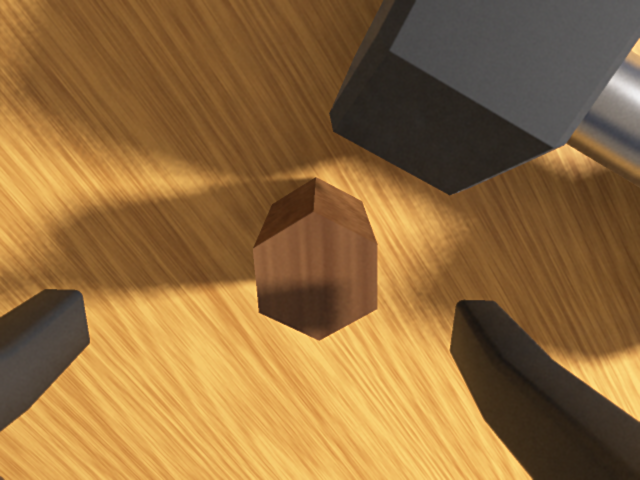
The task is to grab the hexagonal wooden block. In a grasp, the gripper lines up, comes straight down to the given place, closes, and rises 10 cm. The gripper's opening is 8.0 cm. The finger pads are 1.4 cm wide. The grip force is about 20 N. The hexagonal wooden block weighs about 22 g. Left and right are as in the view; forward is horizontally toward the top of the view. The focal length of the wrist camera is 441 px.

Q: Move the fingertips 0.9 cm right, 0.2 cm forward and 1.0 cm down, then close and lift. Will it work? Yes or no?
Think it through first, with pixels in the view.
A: Open fingertips: (144, 290) and (480, 298)
Their height above the table: 5.2 cm
Way in: clear.
Between the pads: nothing. They close 0.8 cm short of it.
Answer: No

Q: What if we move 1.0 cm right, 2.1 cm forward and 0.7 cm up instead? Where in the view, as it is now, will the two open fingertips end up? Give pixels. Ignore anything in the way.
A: (103, 237) and (528, 248)

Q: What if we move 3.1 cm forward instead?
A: (59, 179) and (467, 190)

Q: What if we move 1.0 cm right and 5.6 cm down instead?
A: (199, 237) and (436, 243)

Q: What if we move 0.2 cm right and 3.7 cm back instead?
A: (122, 452) and (448, 460)

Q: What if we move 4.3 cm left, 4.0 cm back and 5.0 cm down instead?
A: (56, 348) and (282, 353)
